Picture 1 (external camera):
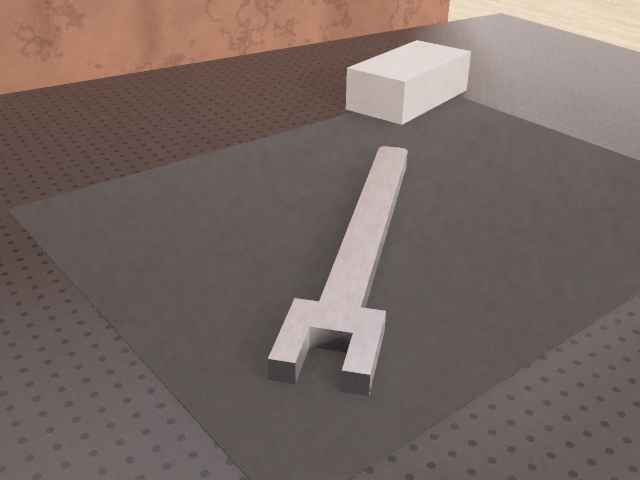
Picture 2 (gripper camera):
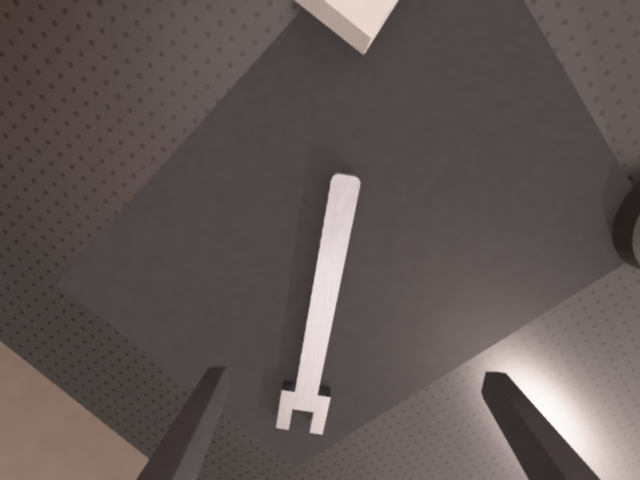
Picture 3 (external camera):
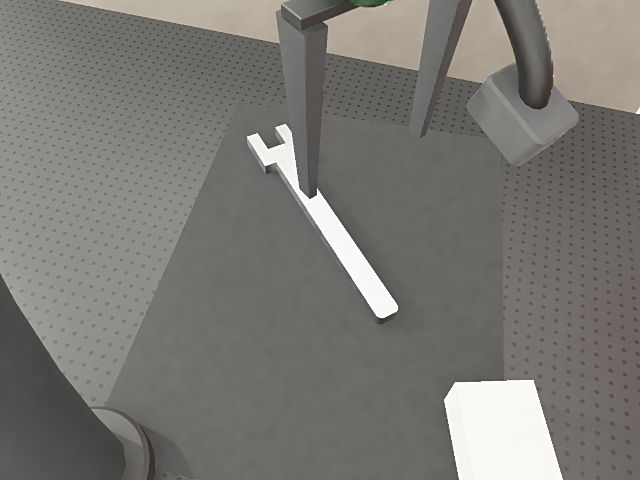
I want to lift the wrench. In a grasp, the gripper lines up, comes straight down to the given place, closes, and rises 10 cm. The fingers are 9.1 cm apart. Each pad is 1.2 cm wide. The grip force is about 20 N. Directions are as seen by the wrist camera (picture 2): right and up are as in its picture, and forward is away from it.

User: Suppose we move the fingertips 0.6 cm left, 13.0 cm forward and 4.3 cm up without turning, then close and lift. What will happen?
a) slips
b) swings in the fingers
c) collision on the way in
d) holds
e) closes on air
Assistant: b

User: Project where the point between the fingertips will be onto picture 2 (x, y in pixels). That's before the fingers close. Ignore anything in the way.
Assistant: (327, 248)

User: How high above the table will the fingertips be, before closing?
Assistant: 0.9 cm

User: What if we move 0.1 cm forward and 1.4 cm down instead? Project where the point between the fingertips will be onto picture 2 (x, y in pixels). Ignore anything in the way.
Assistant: (354, 418)

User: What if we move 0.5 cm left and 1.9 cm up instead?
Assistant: (340, 326)
